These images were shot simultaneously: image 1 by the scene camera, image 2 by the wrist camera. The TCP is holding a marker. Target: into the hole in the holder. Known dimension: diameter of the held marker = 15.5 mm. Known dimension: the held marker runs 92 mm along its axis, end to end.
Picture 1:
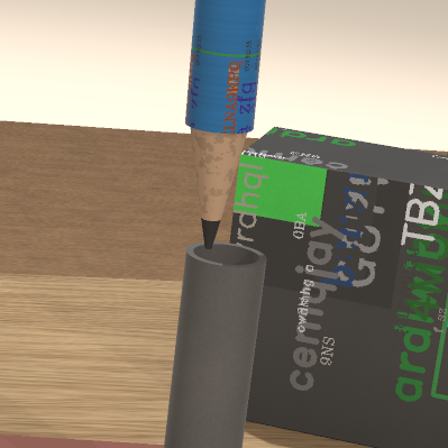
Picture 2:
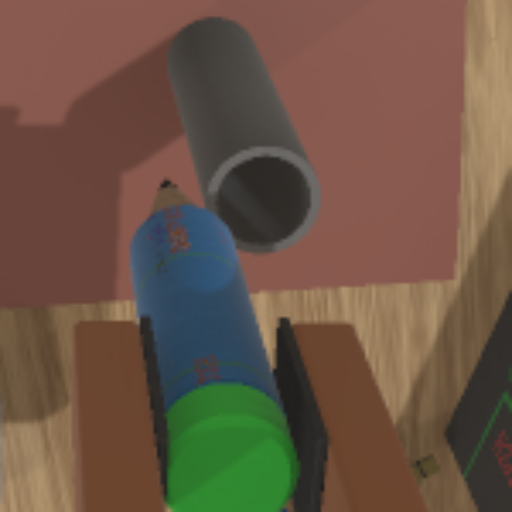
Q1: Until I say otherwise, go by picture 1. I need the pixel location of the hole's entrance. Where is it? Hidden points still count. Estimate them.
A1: (226, 254)
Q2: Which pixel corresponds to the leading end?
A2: (208, 248)
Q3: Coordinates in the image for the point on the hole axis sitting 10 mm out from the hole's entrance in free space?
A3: (231, 214)
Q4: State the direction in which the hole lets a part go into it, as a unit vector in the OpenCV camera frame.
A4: [-0.12, 0.95, 0.30]
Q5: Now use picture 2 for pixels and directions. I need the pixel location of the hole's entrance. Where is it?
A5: (263, 200)
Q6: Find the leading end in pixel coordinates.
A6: (166, 183)
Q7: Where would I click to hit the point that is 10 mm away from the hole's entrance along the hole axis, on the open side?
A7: (272, 224)
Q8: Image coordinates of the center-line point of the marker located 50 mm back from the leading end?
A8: (195, 316)
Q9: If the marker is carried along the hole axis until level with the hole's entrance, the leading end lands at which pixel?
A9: (163, 169)
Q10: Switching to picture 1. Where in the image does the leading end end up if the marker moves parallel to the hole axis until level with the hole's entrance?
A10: (205, 273)
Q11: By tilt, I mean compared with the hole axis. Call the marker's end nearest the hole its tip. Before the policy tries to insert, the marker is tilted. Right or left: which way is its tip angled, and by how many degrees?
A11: Right, 2 degrees
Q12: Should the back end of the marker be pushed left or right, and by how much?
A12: Right, 2°
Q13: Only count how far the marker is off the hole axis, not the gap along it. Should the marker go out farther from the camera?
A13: Yes
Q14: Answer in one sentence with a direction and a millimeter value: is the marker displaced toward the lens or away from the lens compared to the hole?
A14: It is displaced 17.5 mm toward the lens.
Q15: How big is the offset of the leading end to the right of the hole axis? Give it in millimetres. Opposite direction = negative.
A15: -4.4
